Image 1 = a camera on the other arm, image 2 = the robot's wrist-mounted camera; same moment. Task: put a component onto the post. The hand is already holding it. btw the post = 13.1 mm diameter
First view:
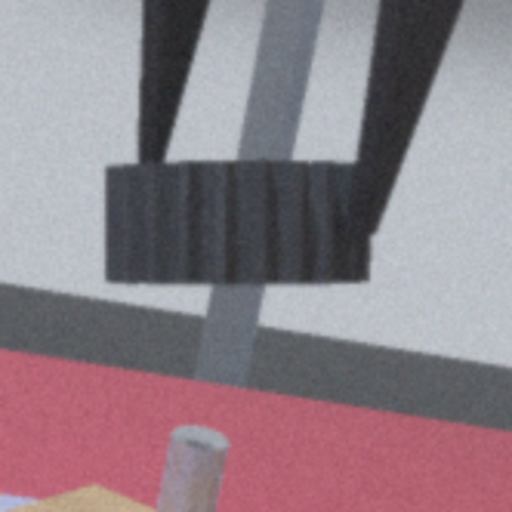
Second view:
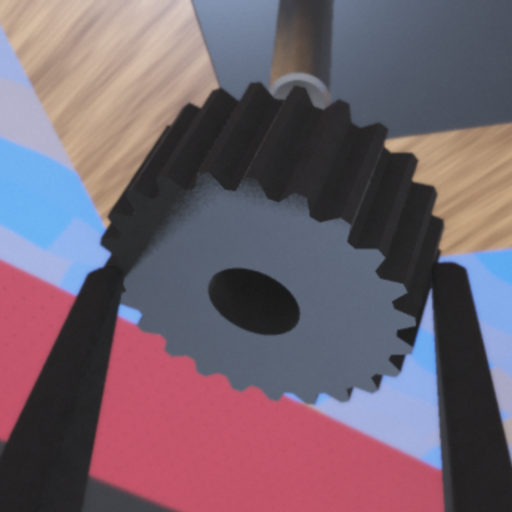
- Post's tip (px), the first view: [201, 434]
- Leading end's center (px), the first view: [237, 282]
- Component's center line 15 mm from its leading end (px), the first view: [237, 207]
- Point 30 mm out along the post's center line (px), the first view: [227, 300]
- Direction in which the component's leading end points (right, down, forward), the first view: [0.00, 0.97, 0.23]
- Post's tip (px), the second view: [298, 102]
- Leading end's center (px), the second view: [295, 211]
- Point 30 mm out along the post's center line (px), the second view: [291, 198]
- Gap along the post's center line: 34 mm
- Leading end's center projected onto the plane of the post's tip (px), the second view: [303, 99]
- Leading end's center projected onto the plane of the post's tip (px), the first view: [206, 435]
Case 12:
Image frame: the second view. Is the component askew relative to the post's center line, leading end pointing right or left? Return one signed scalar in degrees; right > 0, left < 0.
15
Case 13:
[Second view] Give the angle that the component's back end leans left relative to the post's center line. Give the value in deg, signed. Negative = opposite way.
15
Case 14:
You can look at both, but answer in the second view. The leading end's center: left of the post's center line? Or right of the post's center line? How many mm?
1 mm right
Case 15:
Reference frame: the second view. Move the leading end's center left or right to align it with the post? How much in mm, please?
1 mm left
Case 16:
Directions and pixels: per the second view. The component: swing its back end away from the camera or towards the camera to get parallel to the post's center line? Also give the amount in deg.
1° towards
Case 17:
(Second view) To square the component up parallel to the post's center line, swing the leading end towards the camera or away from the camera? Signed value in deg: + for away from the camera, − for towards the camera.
1
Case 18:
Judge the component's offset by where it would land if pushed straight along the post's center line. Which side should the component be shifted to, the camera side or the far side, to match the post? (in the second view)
The far side, 1 mm.
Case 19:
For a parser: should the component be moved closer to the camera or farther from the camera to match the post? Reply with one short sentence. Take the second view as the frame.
It should be moved farther from the camera.
